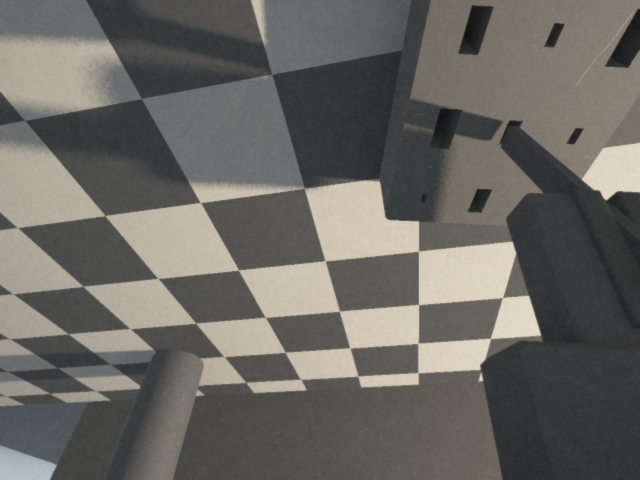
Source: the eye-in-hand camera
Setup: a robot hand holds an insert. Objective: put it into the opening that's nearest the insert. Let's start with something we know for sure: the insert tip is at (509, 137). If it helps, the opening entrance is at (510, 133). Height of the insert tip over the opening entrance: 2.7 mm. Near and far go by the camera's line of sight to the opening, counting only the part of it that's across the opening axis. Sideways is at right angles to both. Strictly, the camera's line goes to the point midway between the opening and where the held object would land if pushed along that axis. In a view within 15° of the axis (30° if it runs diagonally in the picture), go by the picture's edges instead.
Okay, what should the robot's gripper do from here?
Tilt the insert's tail end 5 deg left and 5 deg away from the camera, pivoting on its tip. Shift the insert 0.9 mm right and 0.9 mm away from the camera. Then push it straight in.
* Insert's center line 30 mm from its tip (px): (559, 184)
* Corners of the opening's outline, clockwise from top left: (509, 120), (521, 121), (511, 144), (499, 144)
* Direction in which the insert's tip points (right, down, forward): [0.02, -0.60, 0.80]
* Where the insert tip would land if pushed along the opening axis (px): (506, 132)
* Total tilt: 7 deg
